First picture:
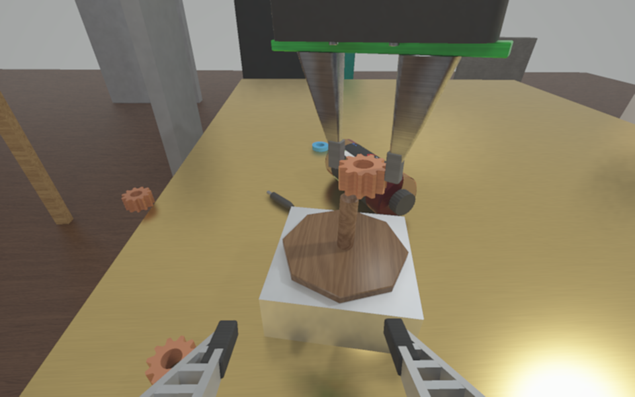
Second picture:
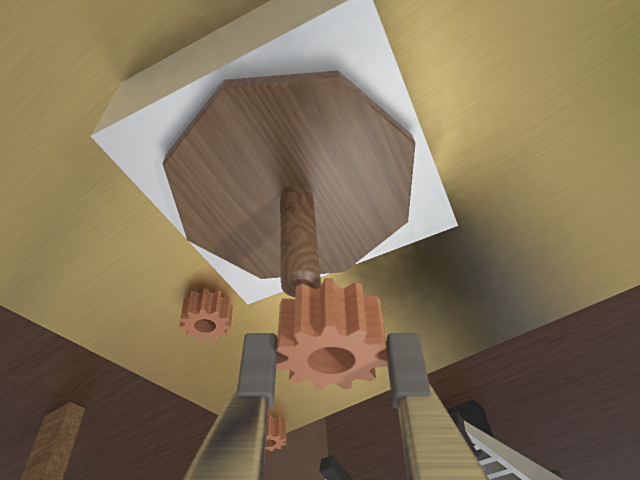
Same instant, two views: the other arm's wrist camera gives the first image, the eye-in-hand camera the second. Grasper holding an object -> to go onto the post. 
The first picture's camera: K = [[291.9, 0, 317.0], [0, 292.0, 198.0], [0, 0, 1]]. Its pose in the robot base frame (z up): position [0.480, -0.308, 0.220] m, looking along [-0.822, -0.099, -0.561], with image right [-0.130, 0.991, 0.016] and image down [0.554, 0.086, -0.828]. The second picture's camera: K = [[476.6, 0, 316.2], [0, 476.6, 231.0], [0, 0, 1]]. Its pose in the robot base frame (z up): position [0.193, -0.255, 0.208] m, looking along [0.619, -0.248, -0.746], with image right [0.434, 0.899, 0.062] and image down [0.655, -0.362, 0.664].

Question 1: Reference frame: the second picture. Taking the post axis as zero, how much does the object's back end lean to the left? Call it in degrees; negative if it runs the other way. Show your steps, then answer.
Leading end at (330, 313)
10 mm back along its center line: (331, 339)
If it were straight, that would be at (333, 339)
The difference has a component of 2.1 px to the left
At about 3.35 px/mm, that's 2.1 / 3.35 = 0.6 mm
Its back end leans asin(0.6 / 10) = 3° that way, so its leading end points to the right
Answer: +3
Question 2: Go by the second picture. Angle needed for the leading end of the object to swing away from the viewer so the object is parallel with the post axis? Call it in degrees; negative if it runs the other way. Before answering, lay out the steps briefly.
If it were straight, the object would be seen about 52° from end-on
It's seen about 52° from end-on
Its back end leans 52 - 52 = 0°
Answer: 0
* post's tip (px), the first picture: (349, 195)
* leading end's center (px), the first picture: (362, 186)
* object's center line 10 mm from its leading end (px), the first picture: (362, 173)
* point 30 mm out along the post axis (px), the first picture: (353, 158)
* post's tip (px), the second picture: (301, 289)
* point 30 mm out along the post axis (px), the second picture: (305, 368)
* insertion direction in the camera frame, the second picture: [-0.06, -0.66, 0.75]
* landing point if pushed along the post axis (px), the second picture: (327, 287)
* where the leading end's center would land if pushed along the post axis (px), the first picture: (360, 199)
